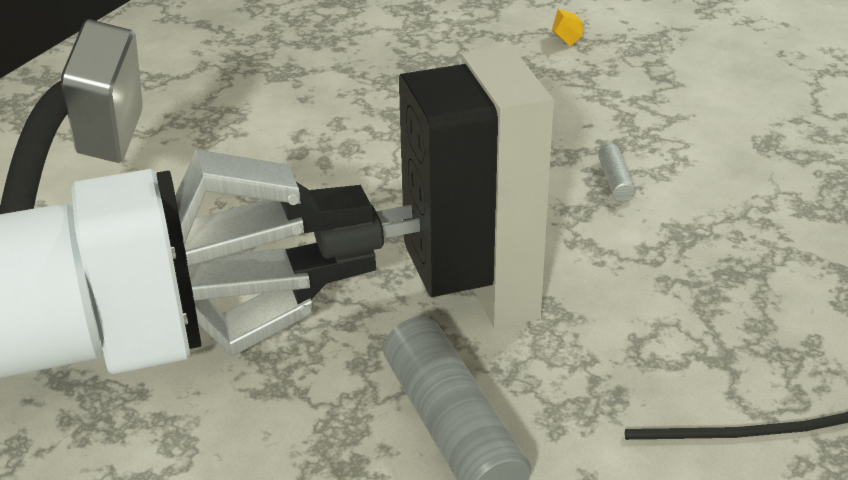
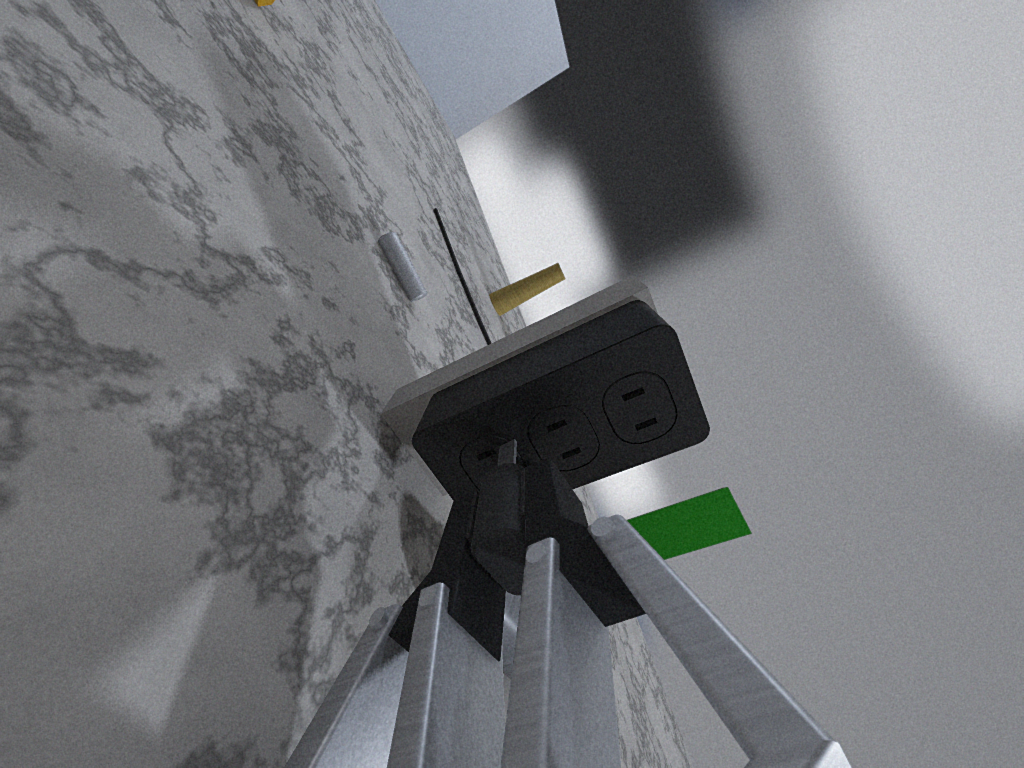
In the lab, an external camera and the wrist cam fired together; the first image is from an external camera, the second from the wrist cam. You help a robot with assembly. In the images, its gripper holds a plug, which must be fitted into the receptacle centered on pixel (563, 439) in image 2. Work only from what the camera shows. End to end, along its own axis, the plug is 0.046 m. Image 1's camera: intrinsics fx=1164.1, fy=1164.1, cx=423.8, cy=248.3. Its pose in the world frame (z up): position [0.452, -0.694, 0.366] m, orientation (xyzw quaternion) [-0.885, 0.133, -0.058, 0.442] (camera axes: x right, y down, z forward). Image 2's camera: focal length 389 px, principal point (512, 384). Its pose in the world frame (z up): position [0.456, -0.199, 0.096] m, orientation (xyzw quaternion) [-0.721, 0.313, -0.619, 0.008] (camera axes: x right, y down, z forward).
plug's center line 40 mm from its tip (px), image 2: (513, 546)
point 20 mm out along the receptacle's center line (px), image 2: (568, 477)
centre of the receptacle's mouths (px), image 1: (416, 186)
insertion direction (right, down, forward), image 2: [0.04, -0.44, 0.90]
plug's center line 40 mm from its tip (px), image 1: (331, 233)
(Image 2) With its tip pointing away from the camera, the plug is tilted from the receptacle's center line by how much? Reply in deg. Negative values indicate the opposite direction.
0
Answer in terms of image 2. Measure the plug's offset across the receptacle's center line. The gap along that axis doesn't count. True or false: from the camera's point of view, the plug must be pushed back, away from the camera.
False
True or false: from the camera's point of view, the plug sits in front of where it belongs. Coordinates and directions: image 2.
False
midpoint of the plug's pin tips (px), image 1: (416, 217)
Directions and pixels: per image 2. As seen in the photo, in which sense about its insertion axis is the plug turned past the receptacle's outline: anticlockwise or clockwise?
anticlockwise
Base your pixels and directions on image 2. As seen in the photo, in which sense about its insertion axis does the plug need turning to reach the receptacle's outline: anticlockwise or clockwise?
clockwise
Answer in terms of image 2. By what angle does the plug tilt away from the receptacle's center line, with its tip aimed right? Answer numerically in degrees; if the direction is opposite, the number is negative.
0
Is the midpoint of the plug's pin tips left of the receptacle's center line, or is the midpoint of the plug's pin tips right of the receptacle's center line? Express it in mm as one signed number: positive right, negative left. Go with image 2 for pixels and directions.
-16.5
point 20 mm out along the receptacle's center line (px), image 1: (373, 194)
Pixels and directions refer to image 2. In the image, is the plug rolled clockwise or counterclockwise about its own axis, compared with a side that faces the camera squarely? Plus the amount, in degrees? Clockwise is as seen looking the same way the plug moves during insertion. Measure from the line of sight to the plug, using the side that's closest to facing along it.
counterclockwise, 34°
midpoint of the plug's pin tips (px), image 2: (517, 456)
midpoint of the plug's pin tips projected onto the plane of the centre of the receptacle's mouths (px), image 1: (416, 217)
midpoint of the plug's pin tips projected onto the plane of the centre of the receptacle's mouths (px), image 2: (517, 455)
